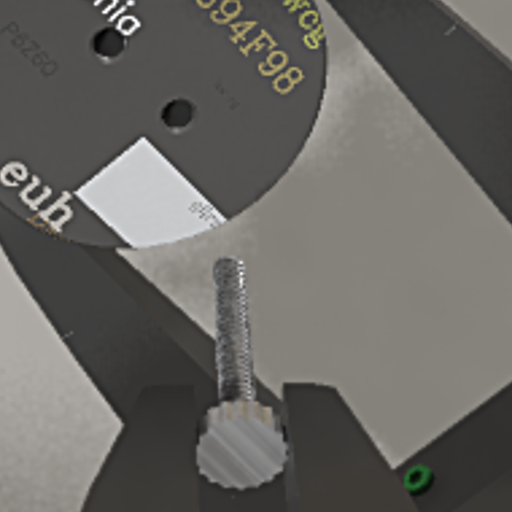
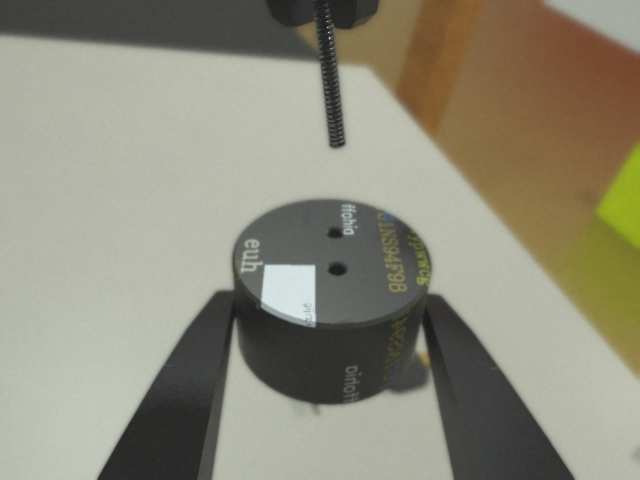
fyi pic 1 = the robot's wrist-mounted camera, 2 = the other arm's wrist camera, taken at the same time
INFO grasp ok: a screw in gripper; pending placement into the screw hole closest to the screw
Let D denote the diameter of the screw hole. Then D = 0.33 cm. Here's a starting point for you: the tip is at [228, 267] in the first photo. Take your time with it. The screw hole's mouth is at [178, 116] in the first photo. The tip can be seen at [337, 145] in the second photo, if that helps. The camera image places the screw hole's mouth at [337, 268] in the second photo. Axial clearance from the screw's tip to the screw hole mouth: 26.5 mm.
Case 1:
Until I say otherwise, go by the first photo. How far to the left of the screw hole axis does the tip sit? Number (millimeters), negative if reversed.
1.2

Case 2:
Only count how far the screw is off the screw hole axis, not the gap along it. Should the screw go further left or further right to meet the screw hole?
right

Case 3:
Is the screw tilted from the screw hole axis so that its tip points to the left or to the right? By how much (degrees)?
Right, 11 deg

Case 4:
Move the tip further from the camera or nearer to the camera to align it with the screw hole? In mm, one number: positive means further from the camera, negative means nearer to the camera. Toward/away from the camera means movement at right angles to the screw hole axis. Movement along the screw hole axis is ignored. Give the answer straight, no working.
-0.9

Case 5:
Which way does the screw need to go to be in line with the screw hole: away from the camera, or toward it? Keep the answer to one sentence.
It needs to go toward the camera.
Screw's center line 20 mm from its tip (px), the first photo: [238, 413]
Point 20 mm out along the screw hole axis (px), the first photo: [222, 217]
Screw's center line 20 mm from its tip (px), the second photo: [323, 14]
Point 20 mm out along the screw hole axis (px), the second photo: [344, 178]
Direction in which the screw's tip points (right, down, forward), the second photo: [0.11, 0.85, 0.52]
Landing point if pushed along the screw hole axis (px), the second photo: [329, 269]
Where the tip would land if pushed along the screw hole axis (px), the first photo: [170, 127]

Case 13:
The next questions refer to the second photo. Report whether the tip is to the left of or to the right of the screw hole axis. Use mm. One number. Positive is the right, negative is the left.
-1.4

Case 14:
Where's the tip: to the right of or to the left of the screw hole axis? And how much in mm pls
Left, 1.4 mm
